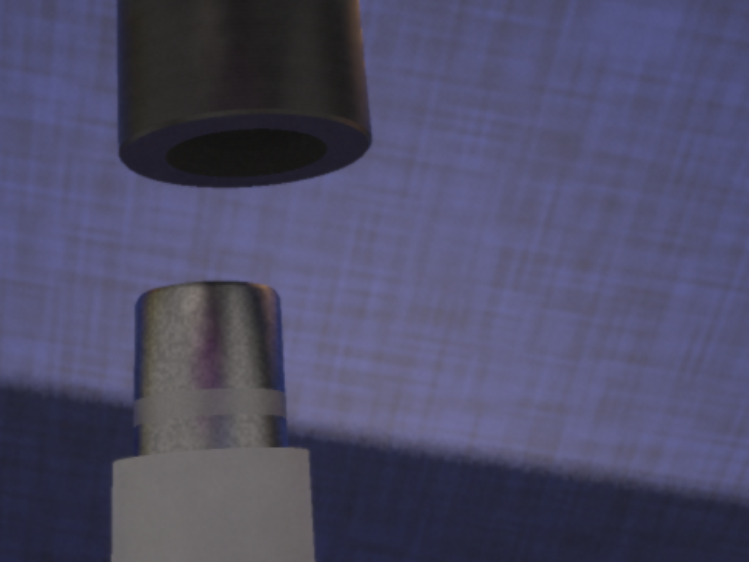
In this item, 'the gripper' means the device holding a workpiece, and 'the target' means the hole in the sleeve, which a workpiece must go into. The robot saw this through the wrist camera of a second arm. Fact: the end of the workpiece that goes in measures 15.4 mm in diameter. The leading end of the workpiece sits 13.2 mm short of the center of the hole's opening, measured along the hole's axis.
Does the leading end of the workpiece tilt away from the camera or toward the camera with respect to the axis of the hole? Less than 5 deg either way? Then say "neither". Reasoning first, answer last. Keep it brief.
If it were straight, the workpiece would be seen about 80° from end-on
It's seen about 78° from end-on
Its rear end leans 80 - 78 = 2° toward the camera, so its leading end points away from the camera
So: neither
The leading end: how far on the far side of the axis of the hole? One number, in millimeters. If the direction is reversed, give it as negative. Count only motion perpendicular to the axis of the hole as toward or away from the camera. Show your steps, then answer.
Leading end at (208, 296), hole at (247, 154)
Gap along the axis ≈ 13.2 mm
Pushed straight in, it lands at (203, 177)
Its miss has a component of 20.5 px away from the camera
Scale that way ≈ 2.66 px/mm
Offset = 20.5 / 2.66 = 7.7 mm
So: 7.7
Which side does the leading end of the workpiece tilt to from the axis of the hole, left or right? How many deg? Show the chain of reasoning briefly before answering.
Leading end at (208, 296)
20 mm back along its center line: (212, 497)
If it were straight, that would be at (216, 497)
The difference has a component of 3.2 px left
At about 10.14 px/mm, that's 3.2 / 10.14 = 0.3 mm
Its rear end leans asin(0.3 / 20) = 1° that way, so its leading end points right
So: 1 deg right
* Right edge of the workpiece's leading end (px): (276, 293)
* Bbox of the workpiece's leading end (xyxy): [138, 280, 276, 311]
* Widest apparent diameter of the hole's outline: 161 px
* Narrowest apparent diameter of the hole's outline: 48 px
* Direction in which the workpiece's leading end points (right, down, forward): [-0.07, -0.92, 0.38]
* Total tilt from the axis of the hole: 3 deg
